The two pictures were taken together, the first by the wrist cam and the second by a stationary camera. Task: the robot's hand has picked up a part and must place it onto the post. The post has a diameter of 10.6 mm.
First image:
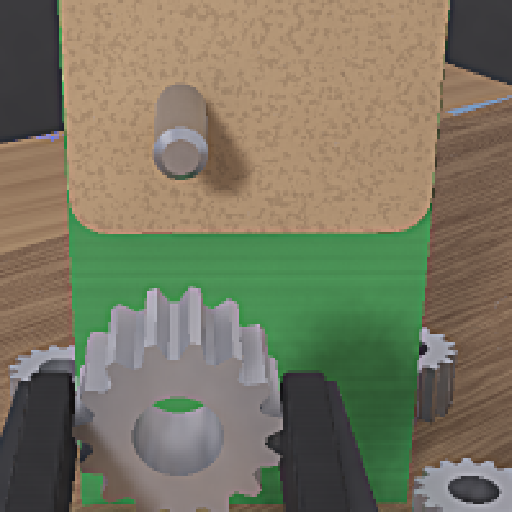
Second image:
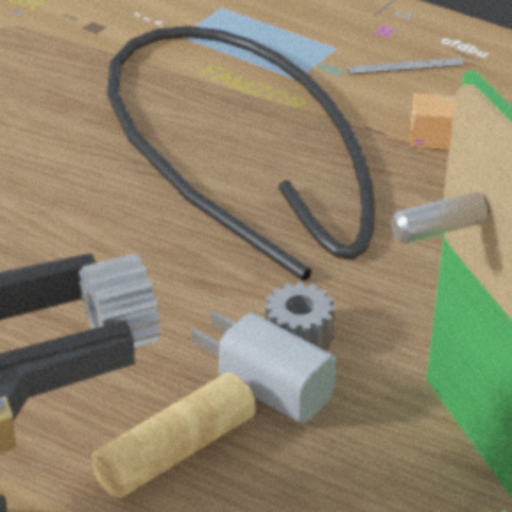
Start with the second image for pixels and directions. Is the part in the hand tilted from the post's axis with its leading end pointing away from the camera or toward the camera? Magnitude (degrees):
0°
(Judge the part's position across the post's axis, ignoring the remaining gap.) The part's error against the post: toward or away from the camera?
Away
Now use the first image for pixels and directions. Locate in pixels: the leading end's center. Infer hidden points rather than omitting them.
(178, 375)
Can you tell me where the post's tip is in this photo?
(180, 157)
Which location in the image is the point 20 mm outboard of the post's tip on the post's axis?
(180, 195)
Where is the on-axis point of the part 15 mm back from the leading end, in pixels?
(178, 430)
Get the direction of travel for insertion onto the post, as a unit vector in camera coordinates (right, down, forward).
[0.00, -0.49, 0.87]
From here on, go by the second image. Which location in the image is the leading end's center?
(145, 297)
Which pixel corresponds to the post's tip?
(396, 229)
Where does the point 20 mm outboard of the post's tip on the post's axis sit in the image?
(339, 243)
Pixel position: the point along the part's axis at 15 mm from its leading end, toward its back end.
(98, 310)
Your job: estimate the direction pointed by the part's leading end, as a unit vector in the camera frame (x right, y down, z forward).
[0.94, -0.23, 0.26]
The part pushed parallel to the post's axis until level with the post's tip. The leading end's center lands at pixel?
(395, 233)
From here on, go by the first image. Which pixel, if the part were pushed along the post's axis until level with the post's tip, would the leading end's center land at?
(179, 166)
